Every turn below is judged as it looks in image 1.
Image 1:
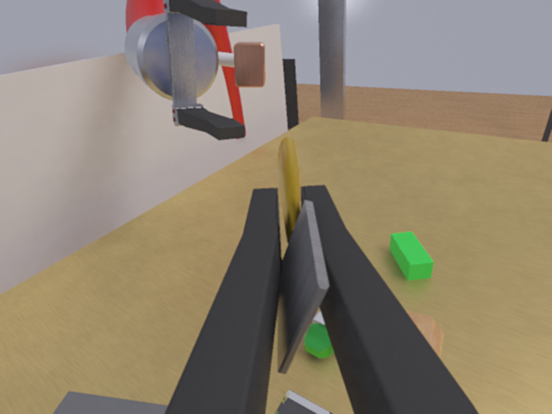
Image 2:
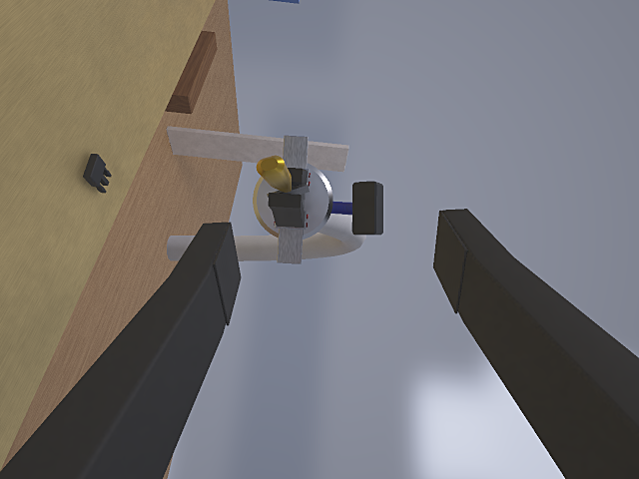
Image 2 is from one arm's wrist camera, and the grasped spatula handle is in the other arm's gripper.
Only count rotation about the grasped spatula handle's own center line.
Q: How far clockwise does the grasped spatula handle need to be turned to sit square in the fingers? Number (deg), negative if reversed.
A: -20
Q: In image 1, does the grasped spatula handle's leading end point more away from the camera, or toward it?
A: away
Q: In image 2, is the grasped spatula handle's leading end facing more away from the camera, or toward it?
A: toward
